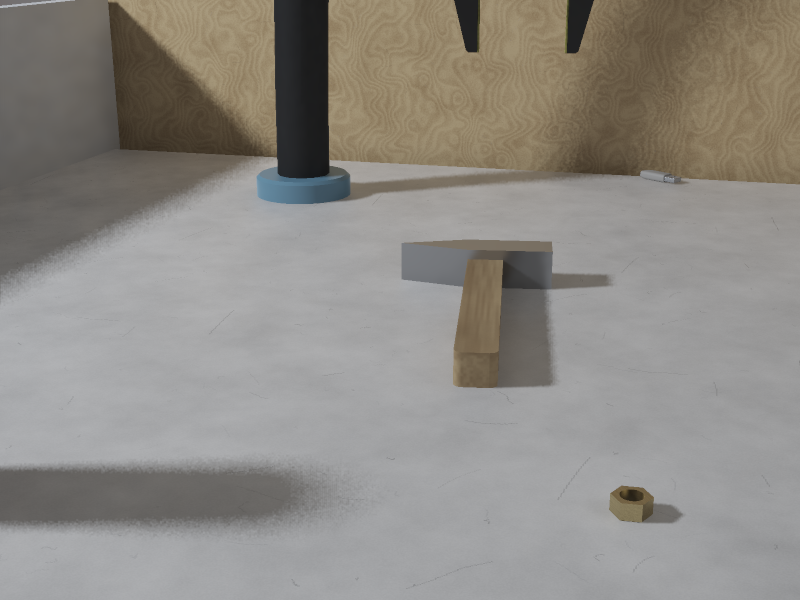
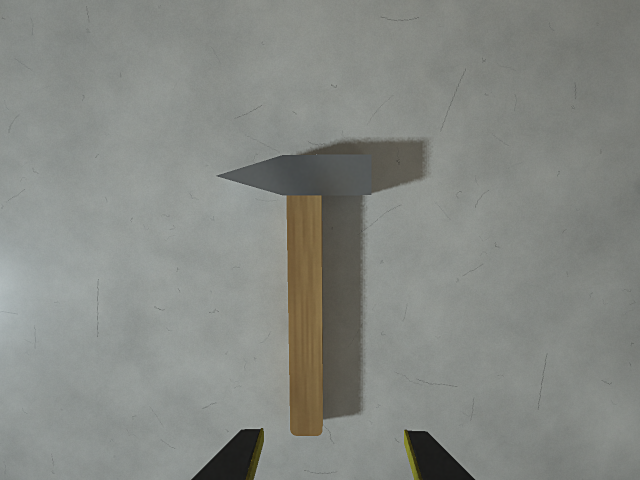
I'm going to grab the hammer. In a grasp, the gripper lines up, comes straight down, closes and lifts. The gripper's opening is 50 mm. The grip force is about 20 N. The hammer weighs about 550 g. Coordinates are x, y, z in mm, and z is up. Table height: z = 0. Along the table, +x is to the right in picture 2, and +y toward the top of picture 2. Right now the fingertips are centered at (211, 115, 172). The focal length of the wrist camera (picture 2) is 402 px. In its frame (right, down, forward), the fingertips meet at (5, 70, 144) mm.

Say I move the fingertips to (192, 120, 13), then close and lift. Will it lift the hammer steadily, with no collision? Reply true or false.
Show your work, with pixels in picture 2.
Open fingertips: (274, 300) and (340, 300)
Their height above the table: 13 mm
Way in: clear.
The fingers overlap it by 8 mm from their tips.
Width at the pads: 24 mm
Once gripped, the pads press on it head-on.
Weight: about 550 g
Center of mass: (309, 190), 82 mm horizontally from the middle of where it's gripped
That's more twist than the pads can resist.
Answer: false
